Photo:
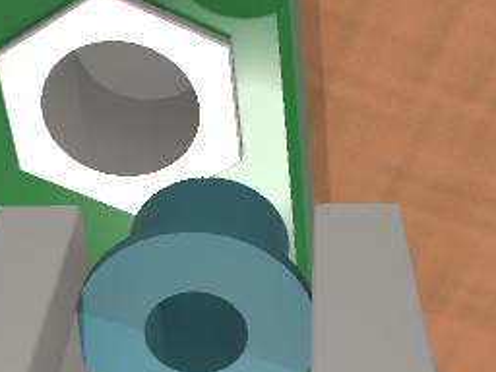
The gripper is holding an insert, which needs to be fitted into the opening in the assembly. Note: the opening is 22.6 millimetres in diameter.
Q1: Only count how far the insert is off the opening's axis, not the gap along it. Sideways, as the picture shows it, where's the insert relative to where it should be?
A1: Too far right

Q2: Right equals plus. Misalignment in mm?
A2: 15 mm

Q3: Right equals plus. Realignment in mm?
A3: -15 mm

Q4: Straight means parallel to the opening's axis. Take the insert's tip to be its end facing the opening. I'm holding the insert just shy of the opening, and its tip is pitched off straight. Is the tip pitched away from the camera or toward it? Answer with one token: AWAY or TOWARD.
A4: AWAY
